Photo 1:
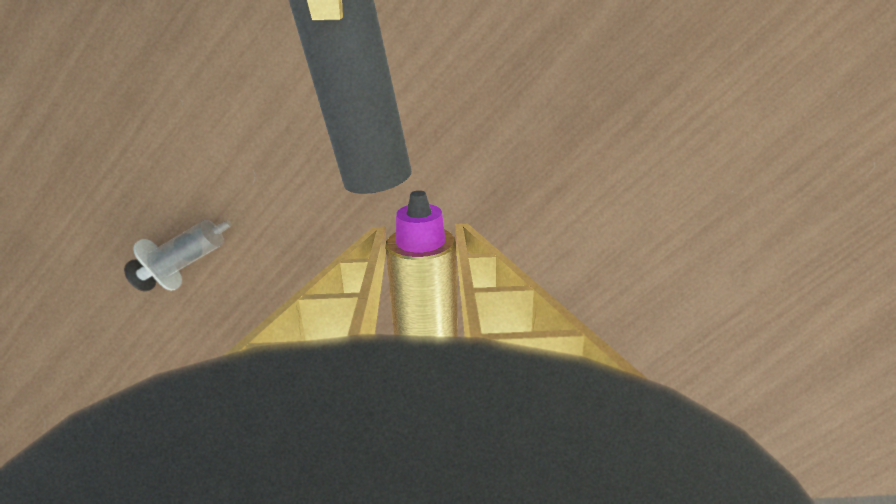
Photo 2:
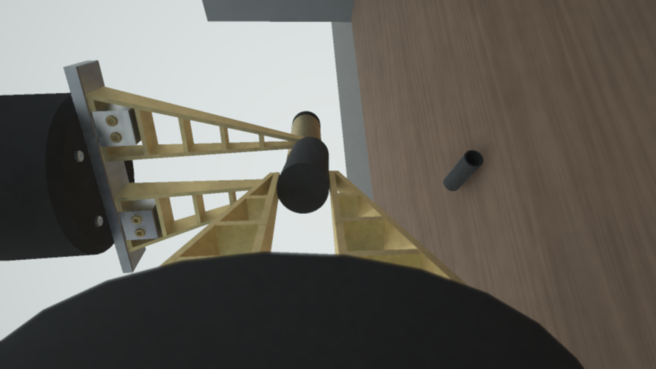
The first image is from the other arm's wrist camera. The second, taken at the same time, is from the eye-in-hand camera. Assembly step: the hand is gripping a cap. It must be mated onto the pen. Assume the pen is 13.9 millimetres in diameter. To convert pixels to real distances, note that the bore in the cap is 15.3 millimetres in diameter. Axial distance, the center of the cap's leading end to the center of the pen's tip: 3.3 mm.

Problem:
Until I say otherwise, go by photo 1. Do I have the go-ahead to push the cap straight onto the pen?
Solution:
Not yet. Swing the cap's tail end 8° right, pivoting on its leading end. Move the cap 10 mm right and 4 mm toward the camera. Then push it straight on.
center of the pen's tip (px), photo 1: [418, 193]
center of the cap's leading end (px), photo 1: [378, 178]
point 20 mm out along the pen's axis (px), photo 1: [413, 119]
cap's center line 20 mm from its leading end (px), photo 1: [359, 106]
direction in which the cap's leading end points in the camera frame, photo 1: [0.17, 0.84, 0.52]
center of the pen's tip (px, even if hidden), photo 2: [304, 173]
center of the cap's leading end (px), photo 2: [310, 155]
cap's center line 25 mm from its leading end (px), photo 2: [307, 167]
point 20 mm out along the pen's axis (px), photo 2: [303, 189]
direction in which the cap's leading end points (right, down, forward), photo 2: [0.00, -0.28, 0.96]
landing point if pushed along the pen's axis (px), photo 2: [310, 153]
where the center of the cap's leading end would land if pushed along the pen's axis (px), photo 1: [379, 189]
